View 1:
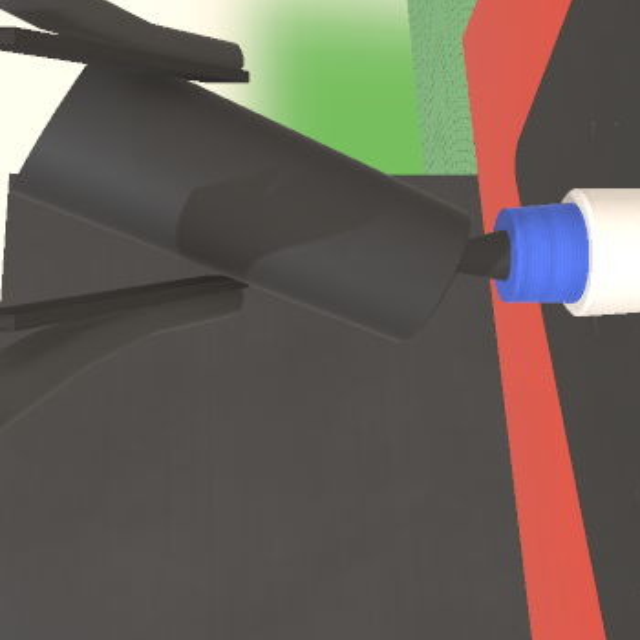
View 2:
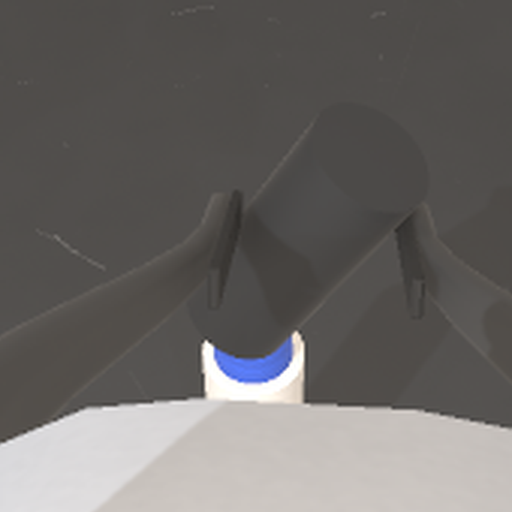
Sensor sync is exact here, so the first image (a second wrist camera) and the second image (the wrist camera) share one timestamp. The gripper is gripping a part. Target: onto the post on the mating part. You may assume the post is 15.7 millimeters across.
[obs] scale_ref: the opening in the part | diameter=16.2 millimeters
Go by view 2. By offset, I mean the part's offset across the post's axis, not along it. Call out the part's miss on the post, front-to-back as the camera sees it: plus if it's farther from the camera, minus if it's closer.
-6.4 mm

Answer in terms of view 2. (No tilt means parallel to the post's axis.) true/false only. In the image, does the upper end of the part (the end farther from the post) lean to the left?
false

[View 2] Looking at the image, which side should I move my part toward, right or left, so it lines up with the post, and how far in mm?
Right, 2.7 mm

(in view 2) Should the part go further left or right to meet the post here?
right

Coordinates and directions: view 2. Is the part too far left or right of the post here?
left

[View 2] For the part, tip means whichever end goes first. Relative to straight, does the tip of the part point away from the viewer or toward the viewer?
away

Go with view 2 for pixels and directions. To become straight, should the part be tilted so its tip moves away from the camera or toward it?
It should be tilted so its tip moves toward the camera.
